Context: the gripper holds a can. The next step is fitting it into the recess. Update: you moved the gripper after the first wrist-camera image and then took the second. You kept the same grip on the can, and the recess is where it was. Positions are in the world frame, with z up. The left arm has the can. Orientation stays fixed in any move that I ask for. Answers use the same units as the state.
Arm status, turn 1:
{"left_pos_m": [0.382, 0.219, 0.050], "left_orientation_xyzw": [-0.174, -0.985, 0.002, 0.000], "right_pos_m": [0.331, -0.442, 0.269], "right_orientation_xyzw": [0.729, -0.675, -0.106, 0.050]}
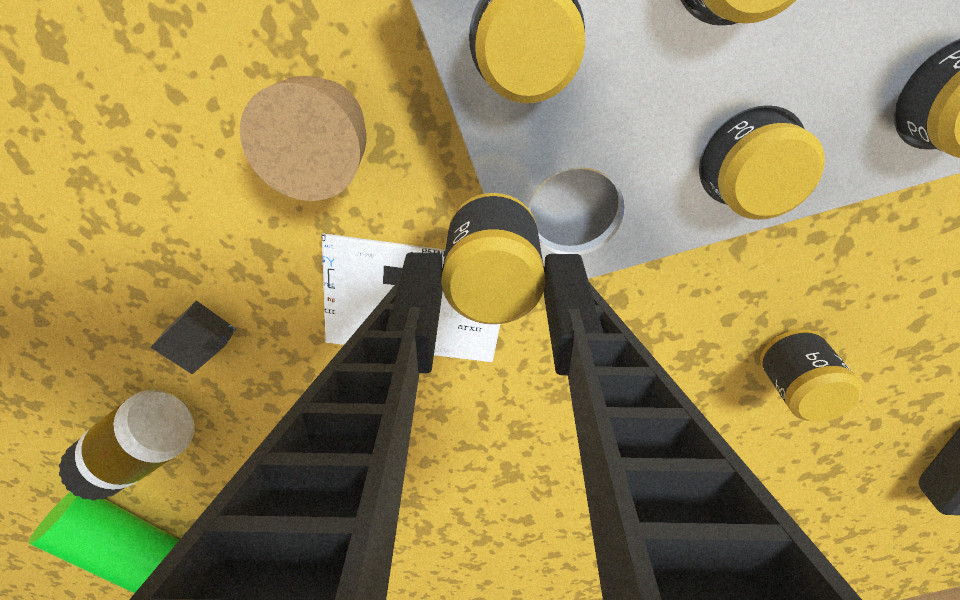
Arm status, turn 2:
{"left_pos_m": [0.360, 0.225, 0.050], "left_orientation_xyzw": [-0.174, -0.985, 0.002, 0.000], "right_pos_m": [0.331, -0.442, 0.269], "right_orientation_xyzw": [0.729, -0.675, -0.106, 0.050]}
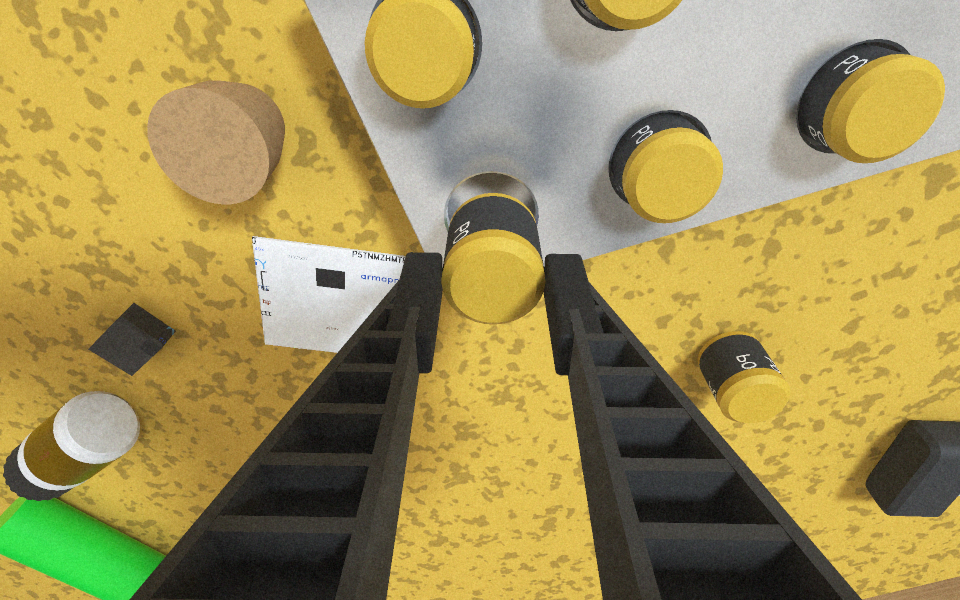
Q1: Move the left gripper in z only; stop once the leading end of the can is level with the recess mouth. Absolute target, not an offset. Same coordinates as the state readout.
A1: [0.360, 0.225, 0.040]
